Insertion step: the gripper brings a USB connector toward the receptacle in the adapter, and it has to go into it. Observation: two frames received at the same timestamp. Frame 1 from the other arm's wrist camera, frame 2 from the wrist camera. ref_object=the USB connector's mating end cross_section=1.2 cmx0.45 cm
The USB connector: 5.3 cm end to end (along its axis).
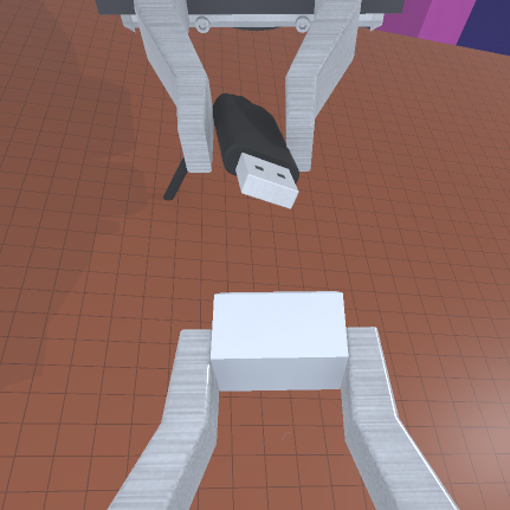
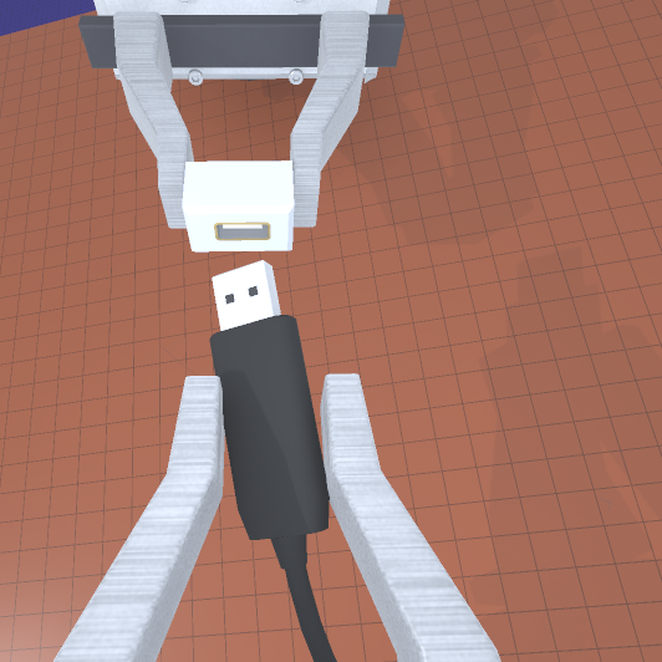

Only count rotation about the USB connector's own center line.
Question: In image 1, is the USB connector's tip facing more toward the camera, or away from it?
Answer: Toward

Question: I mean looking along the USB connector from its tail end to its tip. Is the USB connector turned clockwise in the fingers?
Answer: No

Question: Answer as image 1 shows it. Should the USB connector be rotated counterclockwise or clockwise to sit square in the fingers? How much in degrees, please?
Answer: Counterclockwise, 24°

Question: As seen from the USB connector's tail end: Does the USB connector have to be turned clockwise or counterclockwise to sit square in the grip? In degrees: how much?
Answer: Clockwise, 24°

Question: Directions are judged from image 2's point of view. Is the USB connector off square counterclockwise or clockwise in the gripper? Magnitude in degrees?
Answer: Counterclockwise, 24°
